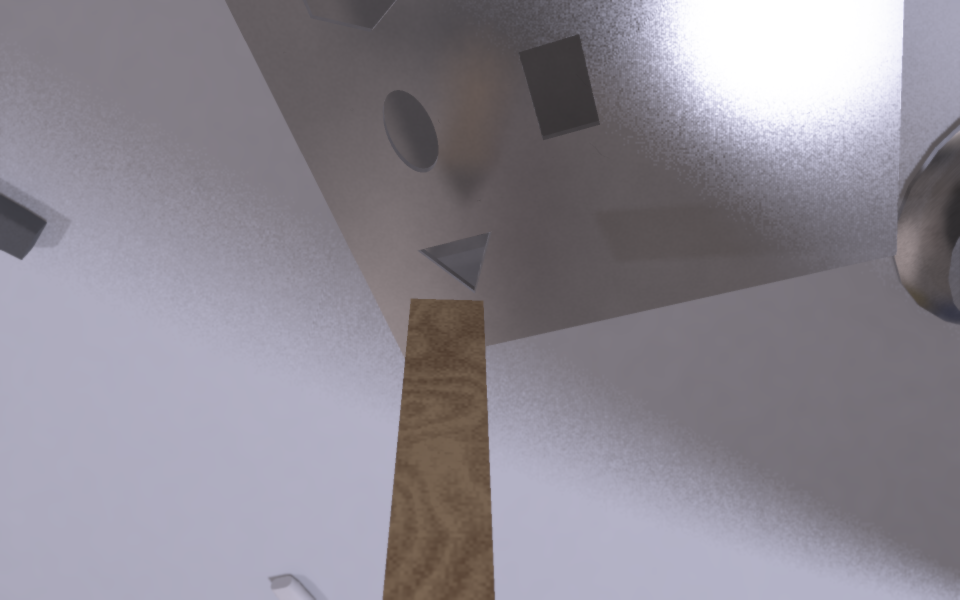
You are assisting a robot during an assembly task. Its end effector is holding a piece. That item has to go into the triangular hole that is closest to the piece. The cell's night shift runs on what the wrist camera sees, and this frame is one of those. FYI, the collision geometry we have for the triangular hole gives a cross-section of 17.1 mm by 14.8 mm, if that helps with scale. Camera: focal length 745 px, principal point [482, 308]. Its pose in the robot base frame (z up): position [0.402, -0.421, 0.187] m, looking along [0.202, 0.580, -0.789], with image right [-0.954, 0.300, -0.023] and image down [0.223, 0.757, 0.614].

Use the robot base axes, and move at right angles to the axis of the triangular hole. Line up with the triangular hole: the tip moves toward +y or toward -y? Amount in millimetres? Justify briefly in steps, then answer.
Move to the right ≈ 2.0 mm, along [-0.92, 0.39, 0.00]
Move away from the viewer ≈ 5.2 mm, along [0.39, 0.92, 0.00]
y: 2.0 × 0.39 + 5.2 × 0.92 = 5.6 mm
Answer: +y, 5.6 mm

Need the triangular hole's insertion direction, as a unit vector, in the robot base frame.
[0.00, 0.00, -1.00]

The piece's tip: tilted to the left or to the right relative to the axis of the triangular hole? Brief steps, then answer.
Tip at [446, 316]
50 mm back along its center line: [441, 521]
If it were straight, that would be at [426, 525]
The difference has a component of 14.6 px to the right
At about 6.75 px/mm, that's 14.6 / 6.75 = 2.2 mm
Its rear end leans asin(2.2 / 50) = 3° that way, so its tip points to the left
Answer: Left

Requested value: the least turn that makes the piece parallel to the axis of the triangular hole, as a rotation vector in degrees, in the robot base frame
[0, 3, 0]

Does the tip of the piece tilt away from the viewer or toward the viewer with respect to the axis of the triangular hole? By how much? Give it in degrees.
Away, 1°

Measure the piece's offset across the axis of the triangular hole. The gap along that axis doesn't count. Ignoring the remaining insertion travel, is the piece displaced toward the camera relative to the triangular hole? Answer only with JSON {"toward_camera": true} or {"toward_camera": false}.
{"toward_camera": true}

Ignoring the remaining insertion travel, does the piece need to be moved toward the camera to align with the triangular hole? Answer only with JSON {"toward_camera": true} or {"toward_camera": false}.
{"toward_camera": false}

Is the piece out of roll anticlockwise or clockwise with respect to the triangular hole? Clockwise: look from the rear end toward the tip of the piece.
Clockwise

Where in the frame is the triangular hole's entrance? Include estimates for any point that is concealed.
[461, 259]

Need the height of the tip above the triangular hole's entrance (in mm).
28.4 mm

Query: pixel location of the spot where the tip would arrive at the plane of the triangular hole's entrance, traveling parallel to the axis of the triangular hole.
[454, 239]
